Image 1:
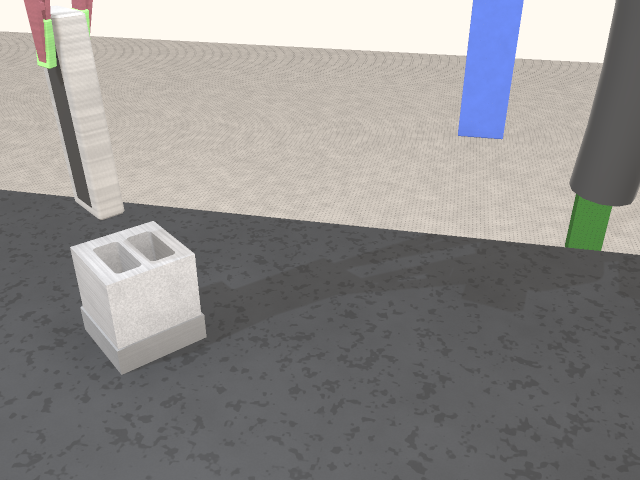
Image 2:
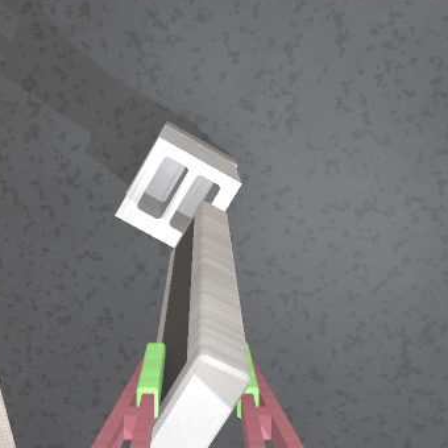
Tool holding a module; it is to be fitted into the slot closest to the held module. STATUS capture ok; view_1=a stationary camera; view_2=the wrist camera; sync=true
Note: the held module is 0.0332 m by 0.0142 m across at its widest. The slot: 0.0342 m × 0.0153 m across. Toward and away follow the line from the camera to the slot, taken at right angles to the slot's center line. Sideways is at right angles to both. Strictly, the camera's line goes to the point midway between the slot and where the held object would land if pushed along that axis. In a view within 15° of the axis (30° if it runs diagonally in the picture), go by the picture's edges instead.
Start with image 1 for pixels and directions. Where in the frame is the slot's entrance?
[116, 257]

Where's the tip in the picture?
[99, 207]

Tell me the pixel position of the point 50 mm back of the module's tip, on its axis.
[79, 115]

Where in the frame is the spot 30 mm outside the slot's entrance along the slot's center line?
[108, 208]

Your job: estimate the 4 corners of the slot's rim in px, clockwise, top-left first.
[91, 249], [117, 240], [143, 265], [116, 274]

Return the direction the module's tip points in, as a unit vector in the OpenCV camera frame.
[0.04, 0.88, 0.47]

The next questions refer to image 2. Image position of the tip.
[198, 234]

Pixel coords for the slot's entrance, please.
[194, 205]

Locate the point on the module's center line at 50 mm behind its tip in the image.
[196, 296]

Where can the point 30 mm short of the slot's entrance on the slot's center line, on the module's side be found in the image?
[193, 226]

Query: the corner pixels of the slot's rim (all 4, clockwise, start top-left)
[197, 173], [222, 186], [191, 237], [167, 224]

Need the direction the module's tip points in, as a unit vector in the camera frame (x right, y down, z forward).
[0.01, -0.20, 0.98]

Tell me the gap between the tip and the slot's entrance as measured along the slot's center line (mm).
31.2 mm

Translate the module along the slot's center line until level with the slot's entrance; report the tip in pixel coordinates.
[198, 211]

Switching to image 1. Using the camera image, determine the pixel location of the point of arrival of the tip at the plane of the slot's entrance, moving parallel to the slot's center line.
[109, 258]

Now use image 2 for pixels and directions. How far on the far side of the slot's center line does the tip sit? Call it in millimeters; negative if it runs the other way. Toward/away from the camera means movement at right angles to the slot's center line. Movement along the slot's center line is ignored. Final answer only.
3.2

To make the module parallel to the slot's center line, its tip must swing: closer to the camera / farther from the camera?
farther

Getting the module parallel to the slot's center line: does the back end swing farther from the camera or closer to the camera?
closer

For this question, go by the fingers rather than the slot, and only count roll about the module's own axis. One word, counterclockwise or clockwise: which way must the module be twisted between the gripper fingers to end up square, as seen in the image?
counterclockwise

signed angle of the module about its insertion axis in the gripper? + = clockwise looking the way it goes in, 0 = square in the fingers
+28.3°

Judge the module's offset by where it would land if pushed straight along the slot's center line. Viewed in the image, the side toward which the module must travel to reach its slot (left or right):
Left

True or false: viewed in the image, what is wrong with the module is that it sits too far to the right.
True

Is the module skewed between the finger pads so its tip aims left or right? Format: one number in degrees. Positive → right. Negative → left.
0.8

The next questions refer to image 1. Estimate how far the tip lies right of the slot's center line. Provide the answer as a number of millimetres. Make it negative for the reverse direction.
-4.1

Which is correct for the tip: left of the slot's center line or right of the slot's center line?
left
